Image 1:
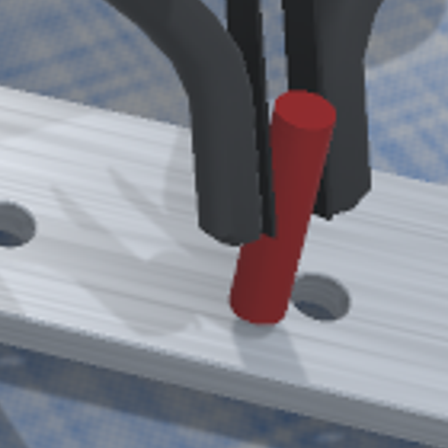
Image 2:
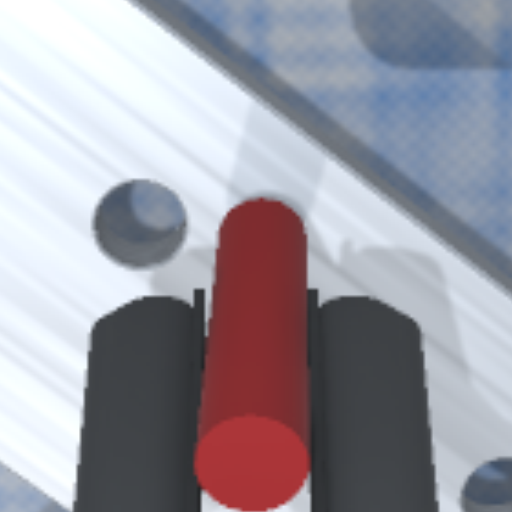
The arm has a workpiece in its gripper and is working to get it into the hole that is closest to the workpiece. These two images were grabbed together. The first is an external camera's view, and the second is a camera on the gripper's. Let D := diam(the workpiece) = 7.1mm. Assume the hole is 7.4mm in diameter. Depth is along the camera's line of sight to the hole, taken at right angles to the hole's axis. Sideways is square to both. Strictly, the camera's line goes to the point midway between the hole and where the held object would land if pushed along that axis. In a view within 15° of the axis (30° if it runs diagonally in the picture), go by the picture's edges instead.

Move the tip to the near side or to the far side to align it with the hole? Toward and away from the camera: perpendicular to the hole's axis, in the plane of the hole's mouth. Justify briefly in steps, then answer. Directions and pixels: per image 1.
Image 1: tip at [257, 305], hole at [319, 296]
Image 2: tip at [262, 238], hole at [140, 225]
Let g be the gap along the axis, d the offset away from image 1's camera, and s the offset to the right in image 1
s ≈ -6.7 mm
In image 1 it looks -3.6 mm out along the axis: 0.68 g + 0.73 d + 0.01 s = -3.6
In image 2 it looks 9.8 mm across the axis (right is positive): -0.66 d - 0.75 s = 9.8
Solving: g = 2.6 mm, d = -7.2 mm
So: far side
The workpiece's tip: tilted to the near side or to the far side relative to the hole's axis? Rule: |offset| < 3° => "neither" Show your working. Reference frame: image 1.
If it were straight, the workpiece would be seen about 42° from end-on
It's seen about 49° from end-on
Its tail end leans 49 - 42 = 7° to the far side, so its tip points to the near side
So: near side
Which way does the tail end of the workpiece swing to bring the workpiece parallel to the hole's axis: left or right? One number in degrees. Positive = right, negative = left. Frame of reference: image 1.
3
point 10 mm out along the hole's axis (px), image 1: [338, 243]
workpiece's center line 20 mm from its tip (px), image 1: [288, 179]
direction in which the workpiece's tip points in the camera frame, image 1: [-0.07, 0.84, 0.55]
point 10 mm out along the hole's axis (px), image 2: [134, 270]
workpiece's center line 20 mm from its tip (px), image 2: [256, 374]
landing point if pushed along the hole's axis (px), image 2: [261, 227]
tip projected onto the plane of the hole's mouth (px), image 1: [253, 318]
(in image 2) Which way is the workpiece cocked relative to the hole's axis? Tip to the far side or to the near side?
near side
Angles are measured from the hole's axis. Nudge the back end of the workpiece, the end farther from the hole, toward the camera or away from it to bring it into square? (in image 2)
Toward the camera
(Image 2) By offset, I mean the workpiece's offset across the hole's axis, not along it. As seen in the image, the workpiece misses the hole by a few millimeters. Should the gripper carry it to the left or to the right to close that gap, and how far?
To the left, 9.8 mm
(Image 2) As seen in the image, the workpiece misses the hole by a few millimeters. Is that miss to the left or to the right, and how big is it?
To the right, 9.8 mm
